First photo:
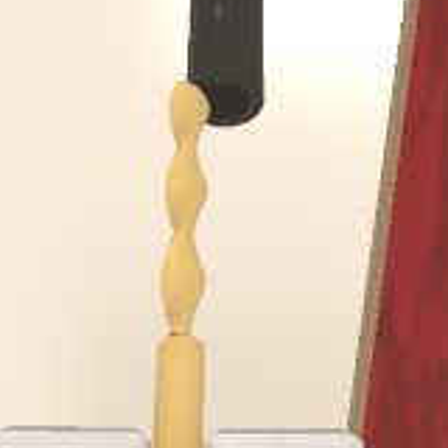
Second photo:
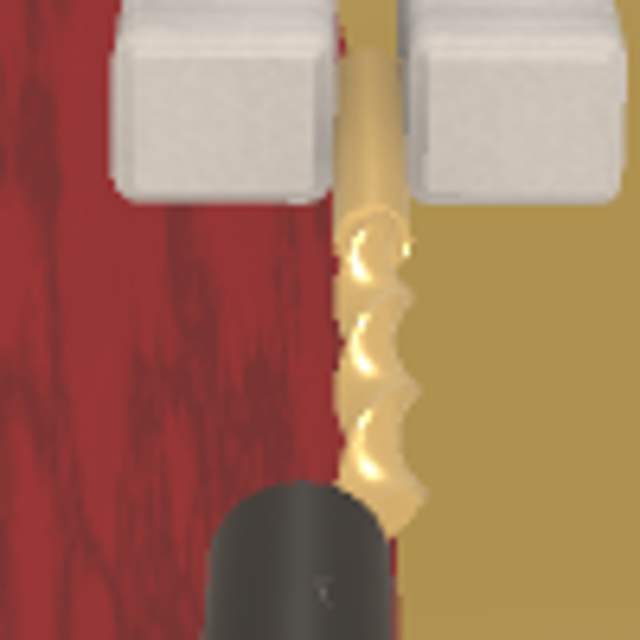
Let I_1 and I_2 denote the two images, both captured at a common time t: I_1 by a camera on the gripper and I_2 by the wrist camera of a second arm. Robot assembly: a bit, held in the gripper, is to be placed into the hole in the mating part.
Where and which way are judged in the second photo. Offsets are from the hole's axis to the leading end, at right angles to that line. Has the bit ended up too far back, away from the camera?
No
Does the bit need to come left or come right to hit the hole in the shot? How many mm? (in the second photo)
Left, 3.6 mm
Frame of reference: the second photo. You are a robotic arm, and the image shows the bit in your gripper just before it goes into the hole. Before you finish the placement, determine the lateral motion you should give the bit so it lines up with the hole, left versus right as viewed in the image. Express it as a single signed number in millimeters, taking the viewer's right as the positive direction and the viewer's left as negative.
-3.6 mm
